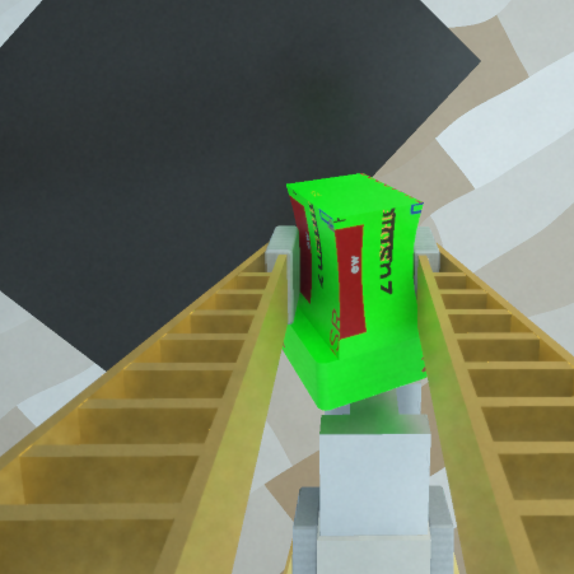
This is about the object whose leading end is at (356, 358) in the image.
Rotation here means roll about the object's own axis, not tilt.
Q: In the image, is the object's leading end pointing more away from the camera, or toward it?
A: away
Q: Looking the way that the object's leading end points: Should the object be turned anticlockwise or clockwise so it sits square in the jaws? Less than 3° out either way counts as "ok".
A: clockwise
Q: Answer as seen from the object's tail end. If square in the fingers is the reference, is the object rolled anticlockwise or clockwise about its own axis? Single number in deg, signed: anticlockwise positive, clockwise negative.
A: 24.5
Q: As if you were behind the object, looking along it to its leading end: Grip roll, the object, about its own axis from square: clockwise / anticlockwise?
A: anticlockwise
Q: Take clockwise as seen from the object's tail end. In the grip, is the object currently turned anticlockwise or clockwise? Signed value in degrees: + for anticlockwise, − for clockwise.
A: 24.5
